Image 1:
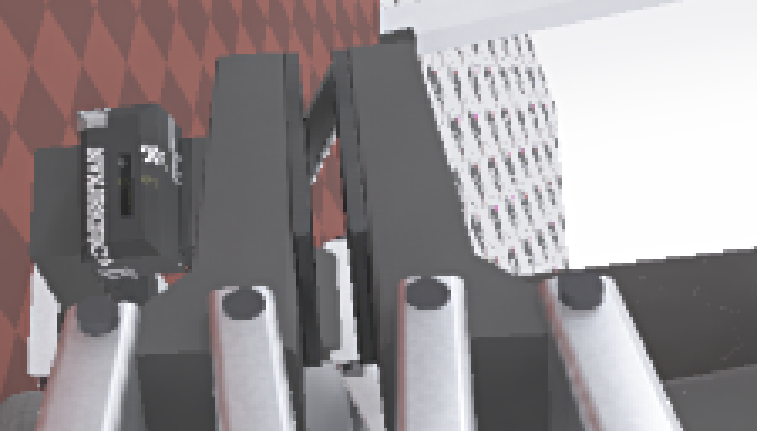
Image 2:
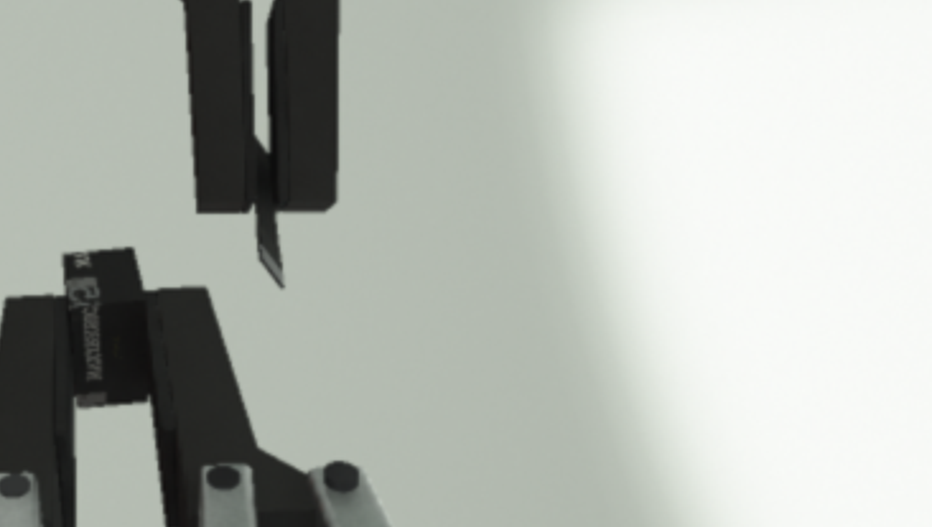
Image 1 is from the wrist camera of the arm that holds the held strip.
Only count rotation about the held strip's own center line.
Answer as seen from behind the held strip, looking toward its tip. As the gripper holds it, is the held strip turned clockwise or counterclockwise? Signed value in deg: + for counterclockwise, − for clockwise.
-30.8
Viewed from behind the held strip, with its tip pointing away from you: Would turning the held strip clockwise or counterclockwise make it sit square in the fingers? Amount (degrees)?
30.8 degrees counterclockwise
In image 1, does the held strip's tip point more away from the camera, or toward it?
away
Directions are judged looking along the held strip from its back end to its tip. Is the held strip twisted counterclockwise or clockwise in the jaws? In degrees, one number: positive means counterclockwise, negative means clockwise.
-30.8
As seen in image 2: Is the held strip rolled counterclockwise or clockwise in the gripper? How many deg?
30.8 degrees counterclockwise
